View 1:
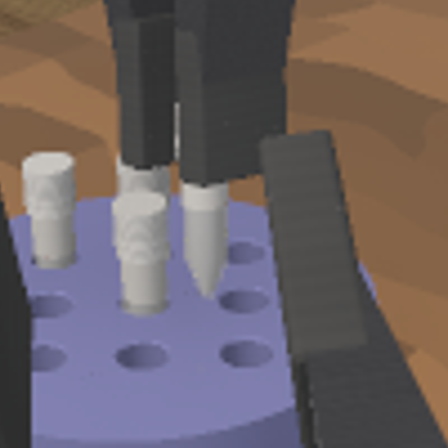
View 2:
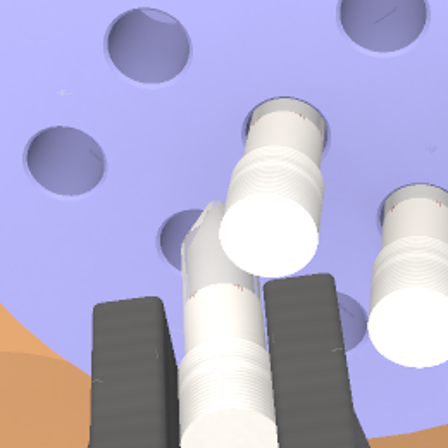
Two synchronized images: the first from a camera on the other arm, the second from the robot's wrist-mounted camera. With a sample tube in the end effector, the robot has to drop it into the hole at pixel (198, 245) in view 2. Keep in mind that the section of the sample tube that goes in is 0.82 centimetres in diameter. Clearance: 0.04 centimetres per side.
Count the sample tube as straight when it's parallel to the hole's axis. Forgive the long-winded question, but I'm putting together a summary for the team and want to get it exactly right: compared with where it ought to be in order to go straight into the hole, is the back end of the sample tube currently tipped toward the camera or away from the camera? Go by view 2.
Away
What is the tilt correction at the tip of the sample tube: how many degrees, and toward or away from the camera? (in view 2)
5° away from the camera
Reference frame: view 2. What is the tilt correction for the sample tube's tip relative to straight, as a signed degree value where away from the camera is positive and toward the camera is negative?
+5°
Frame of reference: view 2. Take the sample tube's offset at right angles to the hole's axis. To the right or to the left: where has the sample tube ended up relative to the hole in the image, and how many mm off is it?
To the right, 1.0 mm
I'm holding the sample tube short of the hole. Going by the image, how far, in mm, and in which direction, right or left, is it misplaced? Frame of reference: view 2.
1.0 mm, right
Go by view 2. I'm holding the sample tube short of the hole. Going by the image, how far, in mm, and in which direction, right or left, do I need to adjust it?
1.0 mm, left
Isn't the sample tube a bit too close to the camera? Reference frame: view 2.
Yes
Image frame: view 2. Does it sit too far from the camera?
No.
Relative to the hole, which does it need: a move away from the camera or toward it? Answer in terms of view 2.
away
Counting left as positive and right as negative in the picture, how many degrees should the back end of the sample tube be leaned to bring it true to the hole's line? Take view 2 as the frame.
11°
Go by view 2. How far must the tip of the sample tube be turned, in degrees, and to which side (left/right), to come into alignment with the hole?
11 degrees, right
